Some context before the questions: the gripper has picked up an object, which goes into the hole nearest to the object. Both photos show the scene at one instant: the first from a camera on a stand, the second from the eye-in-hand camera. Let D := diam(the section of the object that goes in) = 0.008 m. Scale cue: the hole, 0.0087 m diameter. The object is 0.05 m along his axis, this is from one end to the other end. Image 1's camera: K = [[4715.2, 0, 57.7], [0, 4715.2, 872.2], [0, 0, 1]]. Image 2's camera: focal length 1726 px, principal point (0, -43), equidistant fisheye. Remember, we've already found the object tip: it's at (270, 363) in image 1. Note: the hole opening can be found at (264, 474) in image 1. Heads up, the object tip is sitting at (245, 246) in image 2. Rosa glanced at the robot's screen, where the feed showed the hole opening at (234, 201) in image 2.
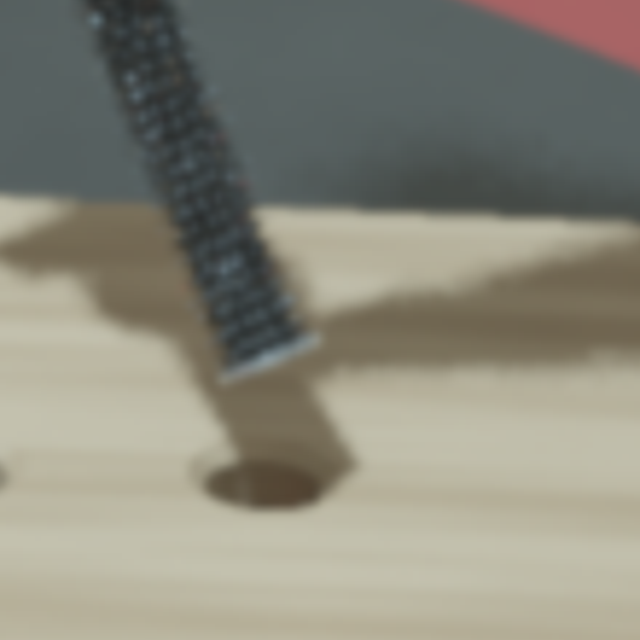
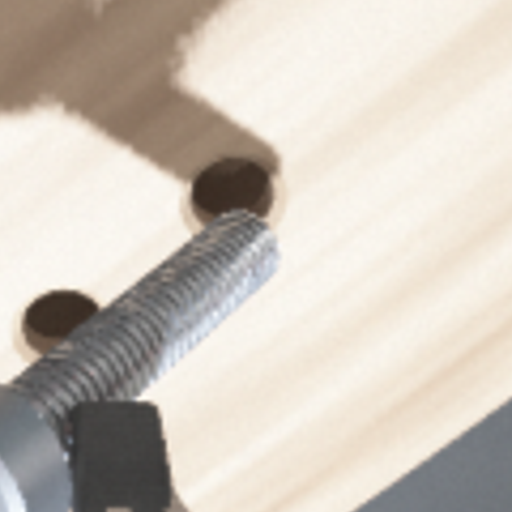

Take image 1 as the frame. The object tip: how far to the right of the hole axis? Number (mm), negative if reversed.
-0.2

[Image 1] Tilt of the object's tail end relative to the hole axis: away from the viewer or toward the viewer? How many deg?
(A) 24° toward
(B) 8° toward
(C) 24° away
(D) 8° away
C

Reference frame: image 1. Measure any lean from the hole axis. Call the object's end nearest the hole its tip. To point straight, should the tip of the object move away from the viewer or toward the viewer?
away

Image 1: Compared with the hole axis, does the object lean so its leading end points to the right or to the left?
right
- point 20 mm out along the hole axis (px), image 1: (283, 220)
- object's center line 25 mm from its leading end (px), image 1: (137, 29)
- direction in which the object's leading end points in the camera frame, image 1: [0.38, 0.92, 0.14]
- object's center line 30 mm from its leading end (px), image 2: (81, 385)
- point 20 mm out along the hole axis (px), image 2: (262, 302)
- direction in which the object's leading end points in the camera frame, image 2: [0.56, -0.25, 0.79]
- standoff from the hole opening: 9.0 mm
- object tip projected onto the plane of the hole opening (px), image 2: (233, 204)
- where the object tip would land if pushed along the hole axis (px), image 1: (261, 475)

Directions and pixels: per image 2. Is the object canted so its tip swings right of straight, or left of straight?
Right

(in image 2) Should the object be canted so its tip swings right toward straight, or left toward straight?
Left
